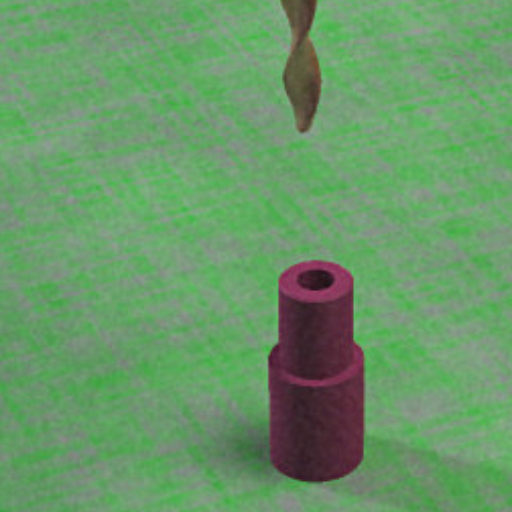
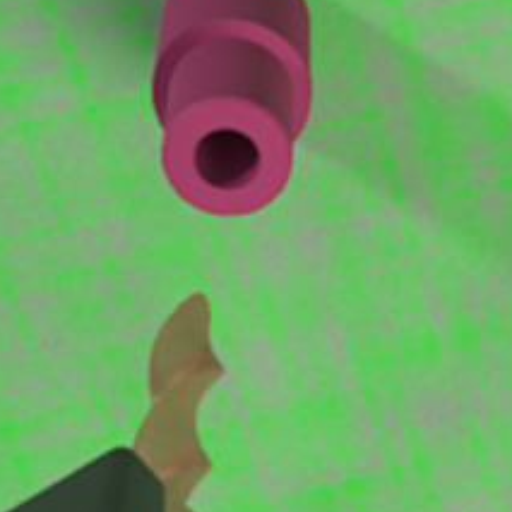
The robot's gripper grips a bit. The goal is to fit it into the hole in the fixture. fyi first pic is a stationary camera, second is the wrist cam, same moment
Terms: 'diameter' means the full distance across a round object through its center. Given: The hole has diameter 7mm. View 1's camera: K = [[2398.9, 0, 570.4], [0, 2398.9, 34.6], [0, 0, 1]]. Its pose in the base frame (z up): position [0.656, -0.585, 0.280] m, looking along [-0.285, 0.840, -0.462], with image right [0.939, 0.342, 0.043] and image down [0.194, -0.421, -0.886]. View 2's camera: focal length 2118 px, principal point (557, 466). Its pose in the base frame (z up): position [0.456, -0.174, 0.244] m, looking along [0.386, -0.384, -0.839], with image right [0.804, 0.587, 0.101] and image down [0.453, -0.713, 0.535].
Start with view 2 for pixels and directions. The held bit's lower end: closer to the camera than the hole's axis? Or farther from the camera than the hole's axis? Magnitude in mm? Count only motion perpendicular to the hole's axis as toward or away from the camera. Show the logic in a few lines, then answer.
View 2: leading end at (194, 324), hole at (227, 159)
View 1: leading end at (304, 124), hole at (315, 279)
Let g be the gap along the axis, d the offset away from view 2's camera, and s the offset to the right in view 2
s ≈ -1.9 mm
In view 2 it looks 15.1 mm out along the axis: 0.41 g + 0.91 d + 0.01 s = 15.1
In view 1 it looks 26.9 mm out along the axis: 0.83 g - 0.55 d + 0.01 s = 26.9
Solving: g = 33.5 mm, d = 1.5 mm
So: farther, 1.5 mm
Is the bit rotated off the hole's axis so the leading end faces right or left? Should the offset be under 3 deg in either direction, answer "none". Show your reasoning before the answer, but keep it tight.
Leading end at (194, 324)
20 mm back along its center line: (177, 430)
If it were straight, that would be at (183, 439)
The difference has a component of 7.3 px left
At about 12.28 px/mm, that's 7.3 / 12.28 = 0.6 mm
Its tail end leans asin(0.6 / 20) = 2° that way, so its leading end points right
So: none
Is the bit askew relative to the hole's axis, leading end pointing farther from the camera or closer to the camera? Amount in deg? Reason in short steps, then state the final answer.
If it were straight, the bit would be seen about 29° from end-on
It's seen about 27° from end-on
Its tail end leans 29 - 27 = 2° closer to the camera, so its leading end points farther from the camera
So: farther, 2 deg
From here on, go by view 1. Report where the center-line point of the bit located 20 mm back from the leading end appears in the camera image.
(299, 19)
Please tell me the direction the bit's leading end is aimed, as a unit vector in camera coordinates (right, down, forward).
[-0.01, 0.90, 0.43]
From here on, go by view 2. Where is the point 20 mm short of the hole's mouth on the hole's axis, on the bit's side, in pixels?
(220, 245)
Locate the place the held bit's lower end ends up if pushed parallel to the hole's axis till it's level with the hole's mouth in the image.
(208, 171)
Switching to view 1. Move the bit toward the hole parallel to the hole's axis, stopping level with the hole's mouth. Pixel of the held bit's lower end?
(305, 284)
